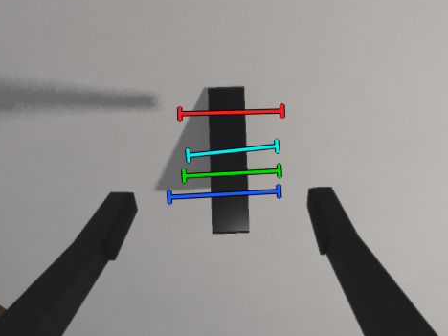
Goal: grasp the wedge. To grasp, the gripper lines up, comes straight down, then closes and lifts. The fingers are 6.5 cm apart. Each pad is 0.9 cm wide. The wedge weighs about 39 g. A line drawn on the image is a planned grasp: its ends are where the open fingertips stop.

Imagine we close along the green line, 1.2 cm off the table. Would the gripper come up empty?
No.
